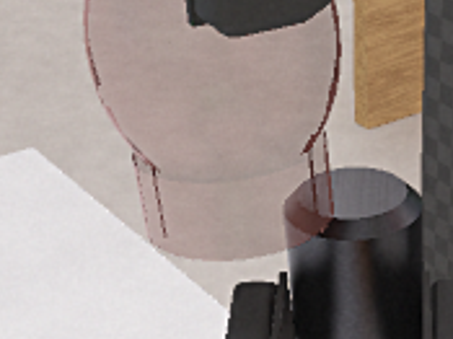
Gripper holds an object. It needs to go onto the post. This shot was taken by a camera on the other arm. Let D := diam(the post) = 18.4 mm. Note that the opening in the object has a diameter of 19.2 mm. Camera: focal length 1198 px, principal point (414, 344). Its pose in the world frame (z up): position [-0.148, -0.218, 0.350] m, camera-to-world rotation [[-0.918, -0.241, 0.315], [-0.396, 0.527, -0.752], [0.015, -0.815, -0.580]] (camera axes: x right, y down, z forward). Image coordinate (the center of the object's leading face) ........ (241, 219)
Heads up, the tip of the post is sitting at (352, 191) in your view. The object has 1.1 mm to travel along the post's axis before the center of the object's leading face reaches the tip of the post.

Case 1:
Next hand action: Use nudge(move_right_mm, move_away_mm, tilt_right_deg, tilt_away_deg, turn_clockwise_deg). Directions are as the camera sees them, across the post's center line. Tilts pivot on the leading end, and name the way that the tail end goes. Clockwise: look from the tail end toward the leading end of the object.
nudge(14.3, 7.4, 2, -4, 0)
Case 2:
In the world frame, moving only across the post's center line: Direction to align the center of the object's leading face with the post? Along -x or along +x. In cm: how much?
-x, 0.87 cm
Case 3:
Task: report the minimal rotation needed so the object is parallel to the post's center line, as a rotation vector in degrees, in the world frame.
[-3, -4, 0]
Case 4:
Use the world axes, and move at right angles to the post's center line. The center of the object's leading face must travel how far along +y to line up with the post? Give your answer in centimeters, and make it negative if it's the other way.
-1.36
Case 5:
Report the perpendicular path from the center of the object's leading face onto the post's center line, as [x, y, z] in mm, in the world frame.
[-8.7, -13.6, 0.4]
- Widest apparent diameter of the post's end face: 110 px
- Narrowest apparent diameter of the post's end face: 51 px
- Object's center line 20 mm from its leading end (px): (217, 62)
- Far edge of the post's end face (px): (348, 167)
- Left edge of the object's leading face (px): (146, 229)
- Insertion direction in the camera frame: [0.02, 0.82, 0.57]
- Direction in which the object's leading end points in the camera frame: [0.06, 0.86, 0.51]
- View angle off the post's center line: 62°
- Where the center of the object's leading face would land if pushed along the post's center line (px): (241, 227)
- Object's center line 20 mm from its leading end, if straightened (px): (223, 66)
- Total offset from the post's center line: 1.61 cm
